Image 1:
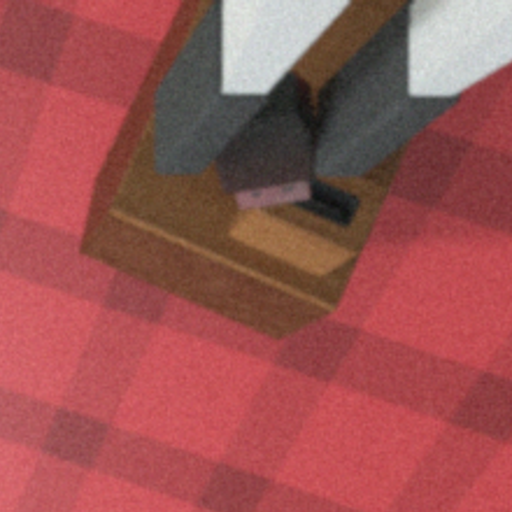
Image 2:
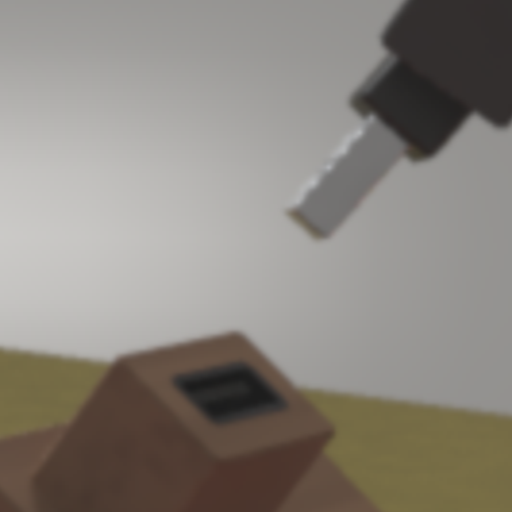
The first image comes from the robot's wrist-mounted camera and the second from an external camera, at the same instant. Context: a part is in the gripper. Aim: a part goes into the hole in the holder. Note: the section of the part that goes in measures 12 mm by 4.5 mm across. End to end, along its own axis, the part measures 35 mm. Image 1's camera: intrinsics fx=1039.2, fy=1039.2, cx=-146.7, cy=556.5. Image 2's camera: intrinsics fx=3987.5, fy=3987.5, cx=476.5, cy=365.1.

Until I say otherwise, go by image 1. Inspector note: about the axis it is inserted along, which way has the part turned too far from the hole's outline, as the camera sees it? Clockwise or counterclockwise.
counterclockwise
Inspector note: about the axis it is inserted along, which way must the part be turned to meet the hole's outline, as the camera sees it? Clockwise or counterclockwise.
clockwise
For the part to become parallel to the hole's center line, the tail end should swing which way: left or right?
right
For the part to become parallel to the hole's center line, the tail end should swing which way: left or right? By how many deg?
26 degrees right
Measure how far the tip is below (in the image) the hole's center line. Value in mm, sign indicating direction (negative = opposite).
2.9
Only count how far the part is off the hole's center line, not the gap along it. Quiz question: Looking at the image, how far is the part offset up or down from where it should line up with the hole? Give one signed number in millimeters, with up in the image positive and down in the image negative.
-2.9 mm
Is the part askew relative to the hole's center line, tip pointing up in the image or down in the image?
down
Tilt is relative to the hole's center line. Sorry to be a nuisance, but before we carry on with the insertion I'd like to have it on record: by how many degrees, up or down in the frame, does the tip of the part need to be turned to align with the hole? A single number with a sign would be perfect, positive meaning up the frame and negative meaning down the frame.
+6°
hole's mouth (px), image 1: (322, 199)
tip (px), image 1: (274, 193)
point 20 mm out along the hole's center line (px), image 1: (373, 160)
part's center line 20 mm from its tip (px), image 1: (264, 142)
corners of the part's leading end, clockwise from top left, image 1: (240, 187), (309, 175), (310, 199), (240, 210)
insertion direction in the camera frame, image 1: [0.00, 0.00, 1.00]
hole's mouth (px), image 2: (230, 392)
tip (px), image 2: (304, 225)
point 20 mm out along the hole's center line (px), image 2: (347, 234)
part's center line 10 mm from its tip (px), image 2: (373, 147)
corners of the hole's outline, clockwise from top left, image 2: (178, 383), (247, 367), (281, 401), (212, 418)
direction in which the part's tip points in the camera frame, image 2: [-0.66, 0.75, -0.06]
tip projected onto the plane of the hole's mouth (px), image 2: (236, 318)
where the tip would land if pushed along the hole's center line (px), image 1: (249, 214)
